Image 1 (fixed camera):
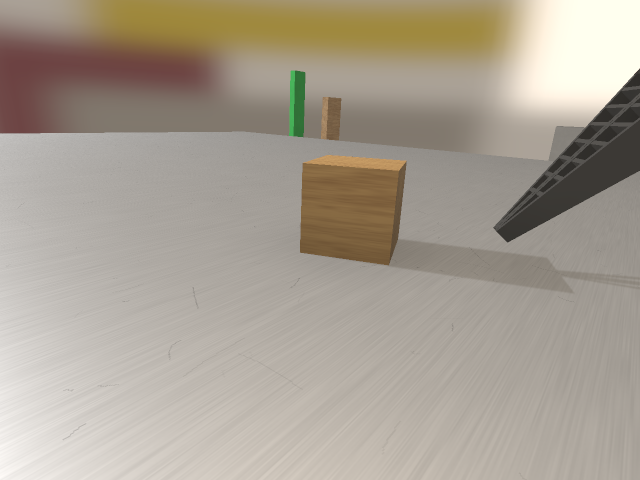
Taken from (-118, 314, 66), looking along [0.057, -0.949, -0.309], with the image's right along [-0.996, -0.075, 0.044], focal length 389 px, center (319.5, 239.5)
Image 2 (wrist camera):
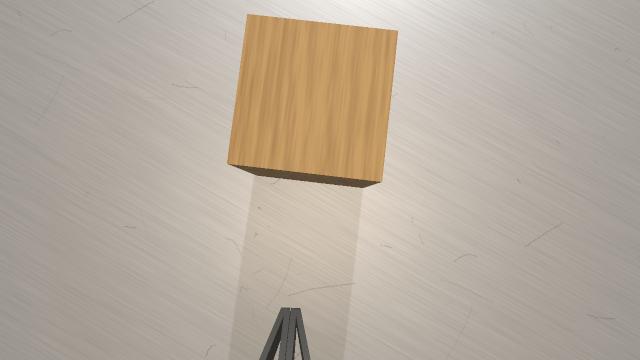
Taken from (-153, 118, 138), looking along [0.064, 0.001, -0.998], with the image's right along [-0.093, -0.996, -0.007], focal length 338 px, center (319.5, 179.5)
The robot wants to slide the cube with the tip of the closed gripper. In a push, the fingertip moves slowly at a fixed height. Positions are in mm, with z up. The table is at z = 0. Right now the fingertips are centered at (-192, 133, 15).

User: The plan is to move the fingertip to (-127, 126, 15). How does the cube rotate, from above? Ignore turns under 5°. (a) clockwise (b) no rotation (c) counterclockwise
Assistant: a

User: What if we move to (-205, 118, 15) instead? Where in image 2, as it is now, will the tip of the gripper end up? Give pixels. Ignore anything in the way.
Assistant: (335, 347)
